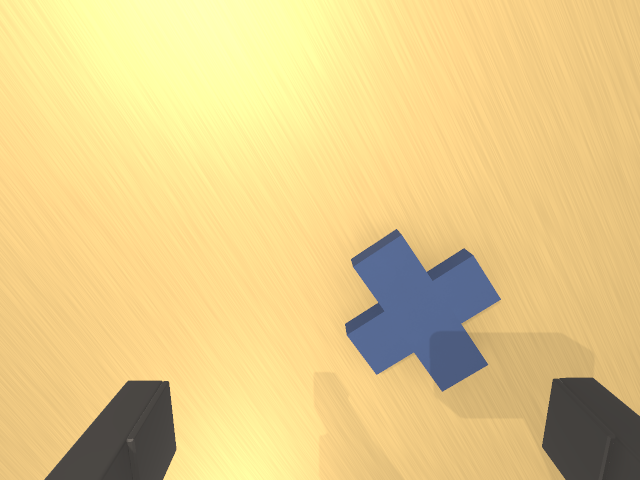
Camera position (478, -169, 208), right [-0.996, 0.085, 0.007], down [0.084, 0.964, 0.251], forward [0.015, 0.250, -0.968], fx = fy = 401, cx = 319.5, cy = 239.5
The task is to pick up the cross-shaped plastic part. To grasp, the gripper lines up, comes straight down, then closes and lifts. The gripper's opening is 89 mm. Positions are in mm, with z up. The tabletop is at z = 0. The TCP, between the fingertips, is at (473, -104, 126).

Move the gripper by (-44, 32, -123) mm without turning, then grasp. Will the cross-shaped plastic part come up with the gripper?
Yes.

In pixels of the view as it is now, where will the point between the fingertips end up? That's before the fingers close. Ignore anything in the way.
(420, 308)
